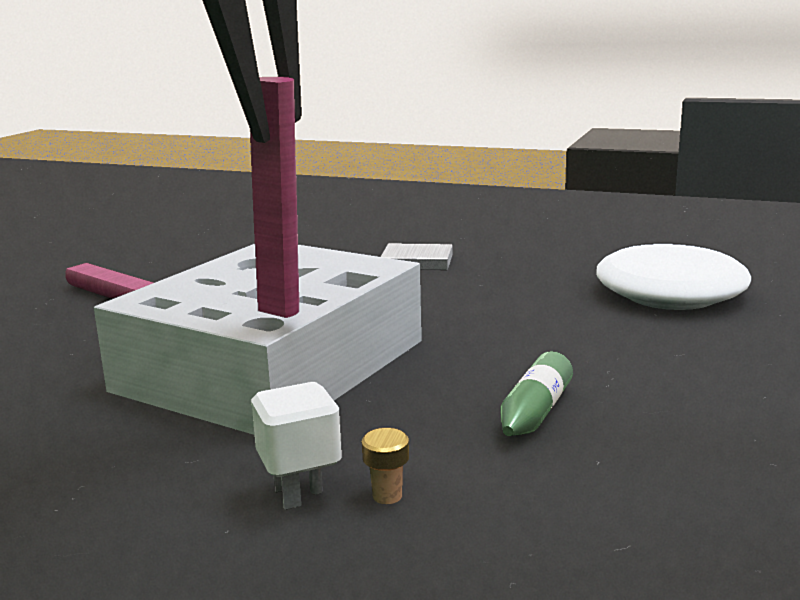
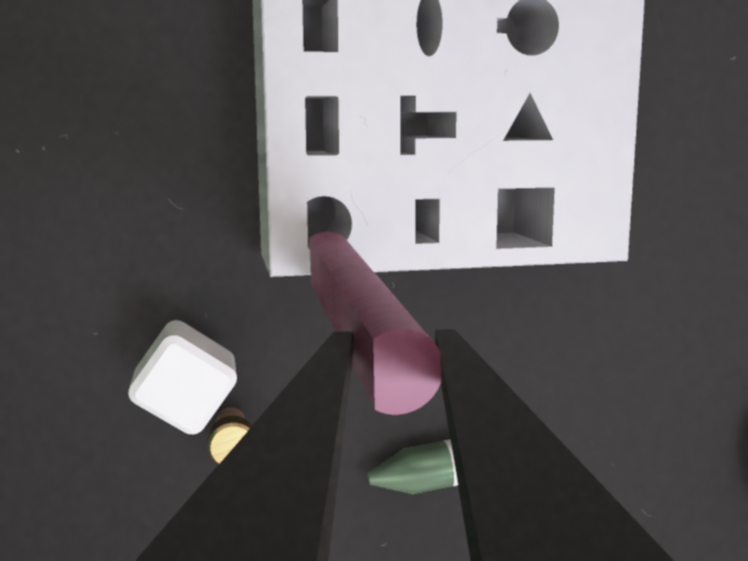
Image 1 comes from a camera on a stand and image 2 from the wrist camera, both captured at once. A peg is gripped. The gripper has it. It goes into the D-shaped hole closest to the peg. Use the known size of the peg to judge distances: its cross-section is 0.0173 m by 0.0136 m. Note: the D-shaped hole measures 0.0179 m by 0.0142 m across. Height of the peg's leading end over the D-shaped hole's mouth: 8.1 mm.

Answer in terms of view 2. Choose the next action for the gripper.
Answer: Tilt the peg's tail end 3.0° up in the image, pivoting on its tip. Shift the peg 1 mm right and 10 mm up in the image. Then slide it straight in.

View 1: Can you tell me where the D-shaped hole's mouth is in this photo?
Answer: (263, 324)

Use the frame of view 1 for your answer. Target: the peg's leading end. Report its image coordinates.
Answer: (278, 310)

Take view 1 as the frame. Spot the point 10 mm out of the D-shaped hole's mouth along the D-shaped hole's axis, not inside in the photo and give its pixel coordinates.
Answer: (261, 302)

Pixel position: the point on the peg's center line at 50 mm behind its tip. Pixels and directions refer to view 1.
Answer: (274, 193)

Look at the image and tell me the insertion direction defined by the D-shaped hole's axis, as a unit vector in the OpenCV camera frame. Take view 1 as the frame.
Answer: [0.03, 0.94, 0.33]

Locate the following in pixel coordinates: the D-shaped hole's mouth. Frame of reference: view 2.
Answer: (324, 224)

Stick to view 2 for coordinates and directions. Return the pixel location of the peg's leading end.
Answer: (326, 259)

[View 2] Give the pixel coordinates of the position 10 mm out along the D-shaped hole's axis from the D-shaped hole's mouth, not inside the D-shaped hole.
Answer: (328, 229)

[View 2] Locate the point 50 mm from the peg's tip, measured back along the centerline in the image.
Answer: (356, 306)

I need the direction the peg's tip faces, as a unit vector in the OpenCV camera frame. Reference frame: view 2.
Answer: [-0.21, -0.25, 0.95]

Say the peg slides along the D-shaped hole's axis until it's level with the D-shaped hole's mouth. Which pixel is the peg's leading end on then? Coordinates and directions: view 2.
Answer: (322, 255)

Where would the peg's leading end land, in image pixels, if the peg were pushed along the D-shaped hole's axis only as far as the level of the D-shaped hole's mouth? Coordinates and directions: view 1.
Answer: (280, 329)

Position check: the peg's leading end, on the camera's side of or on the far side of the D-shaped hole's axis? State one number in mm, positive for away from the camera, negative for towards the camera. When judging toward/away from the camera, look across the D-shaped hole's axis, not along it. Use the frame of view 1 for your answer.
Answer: -7

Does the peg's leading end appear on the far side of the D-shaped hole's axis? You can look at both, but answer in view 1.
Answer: No
